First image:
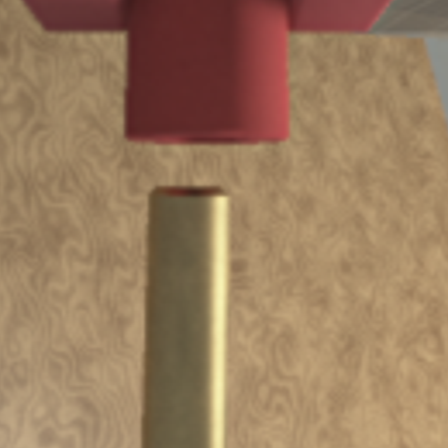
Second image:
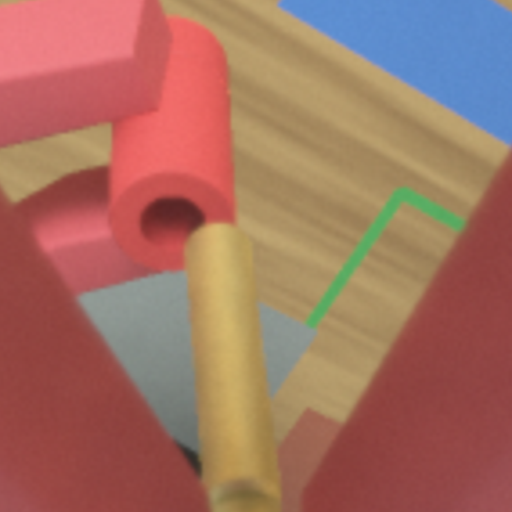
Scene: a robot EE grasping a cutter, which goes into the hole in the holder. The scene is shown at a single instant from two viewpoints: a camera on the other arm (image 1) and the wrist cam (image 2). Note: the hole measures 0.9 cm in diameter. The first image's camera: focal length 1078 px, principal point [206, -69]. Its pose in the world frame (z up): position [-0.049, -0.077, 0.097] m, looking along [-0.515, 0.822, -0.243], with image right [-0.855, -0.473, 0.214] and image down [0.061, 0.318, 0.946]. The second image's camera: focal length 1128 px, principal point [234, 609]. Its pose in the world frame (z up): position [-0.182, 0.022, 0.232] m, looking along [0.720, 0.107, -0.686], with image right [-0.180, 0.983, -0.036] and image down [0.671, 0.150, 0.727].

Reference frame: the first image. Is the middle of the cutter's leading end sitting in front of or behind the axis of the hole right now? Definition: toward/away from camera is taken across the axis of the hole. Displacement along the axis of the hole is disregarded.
Behind
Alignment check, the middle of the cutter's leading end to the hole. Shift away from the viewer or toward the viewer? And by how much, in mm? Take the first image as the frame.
5.6 mm toward
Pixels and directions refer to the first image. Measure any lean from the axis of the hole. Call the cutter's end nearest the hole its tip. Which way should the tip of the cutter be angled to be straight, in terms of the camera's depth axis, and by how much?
Away from the camera, 2°
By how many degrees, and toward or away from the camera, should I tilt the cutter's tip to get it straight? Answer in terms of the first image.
2 degrees, away from the camera.
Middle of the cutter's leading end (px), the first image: [189, 186]
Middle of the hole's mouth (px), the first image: [206, 140]
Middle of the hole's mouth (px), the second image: [172, 223]
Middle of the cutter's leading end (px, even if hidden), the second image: [217, 245]
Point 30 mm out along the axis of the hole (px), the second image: [174, 390]
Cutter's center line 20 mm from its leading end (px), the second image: [228, 356]
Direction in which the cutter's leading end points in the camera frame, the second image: [-0.08, -0.85, 0.52]
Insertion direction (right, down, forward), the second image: [-0.03, -0.85, 0.52]
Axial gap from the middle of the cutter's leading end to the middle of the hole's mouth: 4.5 mm
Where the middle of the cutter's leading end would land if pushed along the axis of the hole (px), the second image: [216, 222]
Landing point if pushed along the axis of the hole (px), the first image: [189, 143]
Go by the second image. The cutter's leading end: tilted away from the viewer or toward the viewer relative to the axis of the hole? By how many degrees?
0°
